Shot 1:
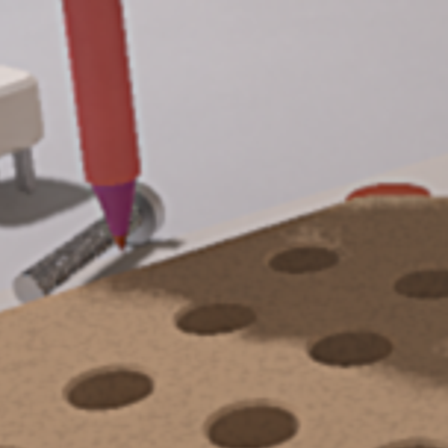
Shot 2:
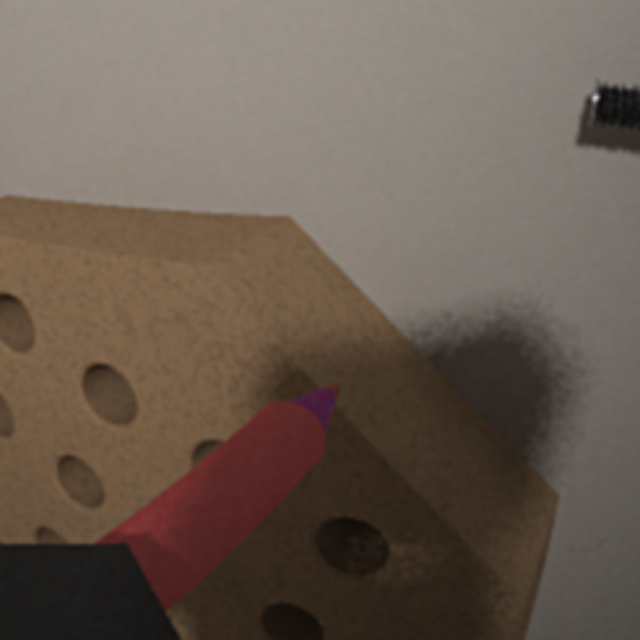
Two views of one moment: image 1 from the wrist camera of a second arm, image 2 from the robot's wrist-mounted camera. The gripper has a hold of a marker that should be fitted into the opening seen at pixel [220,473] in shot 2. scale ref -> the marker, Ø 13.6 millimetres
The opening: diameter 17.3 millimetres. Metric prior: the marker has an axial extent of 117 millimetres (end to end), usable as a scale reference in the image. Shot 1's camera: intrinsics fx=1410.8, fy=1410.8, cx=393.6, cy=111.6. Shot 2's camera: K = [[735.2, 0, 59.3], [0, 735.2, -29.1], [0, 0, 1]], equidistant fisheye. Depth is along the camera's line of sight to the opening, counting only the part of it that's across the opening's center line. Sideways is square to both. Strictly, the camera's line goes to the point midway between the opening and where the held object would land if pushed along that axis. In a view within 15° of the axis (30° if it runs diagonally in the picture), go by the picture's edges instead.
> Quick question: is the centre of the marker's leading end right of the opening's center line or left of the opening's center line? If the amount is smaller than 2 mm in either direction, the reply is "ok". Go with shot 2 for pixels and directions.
right

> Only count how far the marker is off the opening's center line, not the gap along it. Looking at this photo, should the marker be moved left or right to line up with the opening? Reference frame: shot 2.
It should be moved left.

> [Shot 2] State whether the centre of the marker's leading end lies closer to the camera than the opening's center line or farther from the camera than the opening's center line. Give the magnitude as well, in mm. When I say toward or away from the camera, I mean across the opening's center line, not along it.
42 mm closer

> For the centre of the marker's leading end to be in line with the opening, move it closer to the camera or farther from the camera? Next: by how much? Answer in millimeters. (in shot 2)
42 mm farther

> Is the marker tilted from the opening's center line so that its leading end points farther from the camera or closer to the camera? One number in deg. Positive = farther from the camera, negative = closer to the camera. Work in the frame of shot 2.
-1
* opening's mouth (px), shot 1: (216, 315)
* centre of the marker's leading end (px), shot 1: (122, 250)
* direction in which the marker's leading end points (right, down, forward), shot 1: [0.05, 0.95, 0.31]
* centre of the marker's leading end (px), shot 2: (337, 385)
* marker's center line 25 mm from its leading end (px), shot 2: (273, 451)
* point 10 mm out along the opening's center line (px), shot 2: (195, 495)
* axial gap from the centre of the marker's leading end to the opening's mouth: 3 mm
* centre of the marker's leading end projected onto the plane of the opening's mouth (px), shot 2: (342, 378)
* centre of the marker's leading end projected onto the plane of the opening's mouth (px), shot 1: (123, 261)
